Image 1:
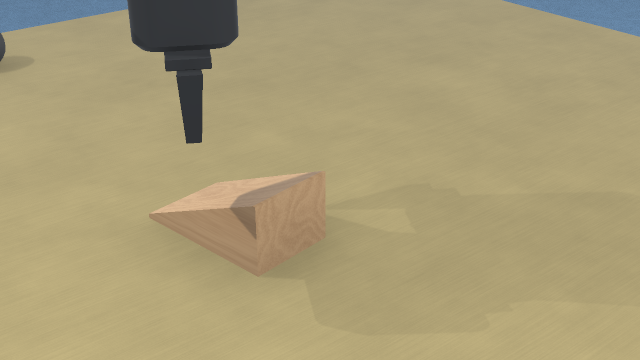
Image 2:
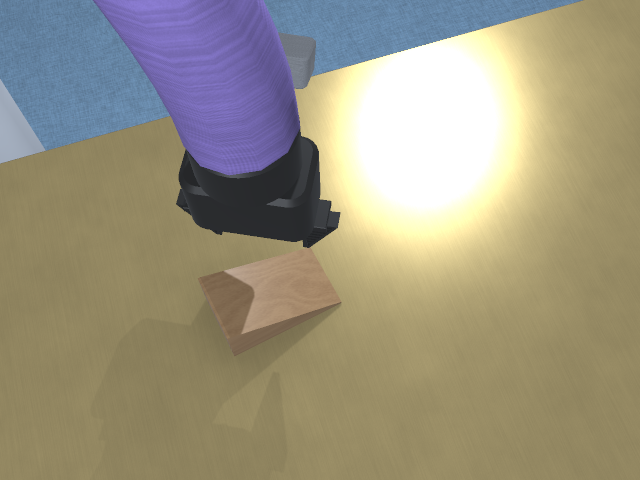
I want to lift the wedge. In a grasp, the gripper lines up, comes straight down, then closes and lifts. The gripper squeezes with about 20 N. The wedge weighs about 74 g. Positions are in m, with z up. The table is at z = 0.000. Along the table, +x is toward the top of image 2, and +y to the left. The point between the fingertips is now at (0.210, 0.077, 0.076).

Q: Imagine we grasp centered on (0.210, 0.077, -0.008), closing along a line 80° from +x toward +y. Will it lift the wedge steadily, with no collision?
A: No.
